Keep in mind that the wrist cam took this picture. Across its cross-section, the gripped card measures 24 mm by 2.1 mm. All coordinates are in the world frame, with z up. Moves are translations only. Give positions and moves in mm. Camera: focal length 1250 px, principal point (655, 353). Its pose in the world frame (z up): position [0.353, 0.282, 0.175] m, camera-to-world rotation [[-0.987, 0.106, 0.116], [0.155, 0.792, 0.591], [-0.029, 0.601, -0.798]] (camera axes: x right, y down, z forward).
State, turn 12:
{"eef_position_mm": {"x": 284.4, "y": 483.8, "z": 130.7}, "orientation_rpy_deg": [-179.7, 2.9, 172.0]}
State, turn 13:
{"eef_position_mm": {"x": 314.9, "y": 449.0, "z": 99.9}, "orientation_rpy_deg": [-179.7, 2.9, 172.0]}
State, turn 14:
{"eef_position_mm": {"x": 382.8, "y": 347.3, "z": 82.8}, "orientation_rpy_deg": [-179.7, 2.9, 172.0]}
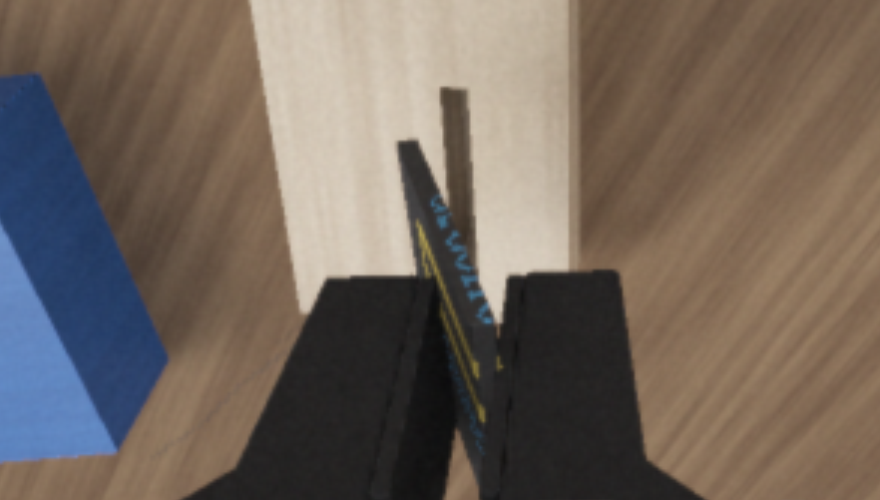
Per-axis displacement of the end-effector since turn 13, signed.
{"x": 67.9, "y": -101.7, "z": -17.1}
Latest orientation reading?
[-179.7, 2.9, 172.0]
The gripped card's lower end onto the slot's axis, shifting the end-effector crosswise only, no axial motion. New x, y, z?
{"x": 381.0, "y": 348.4, "z": 82.8}
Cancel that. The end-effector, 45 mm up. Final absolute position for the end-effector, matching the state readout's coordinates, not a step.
{"x": 382.8, "y": 347.3, "z": 127.8}
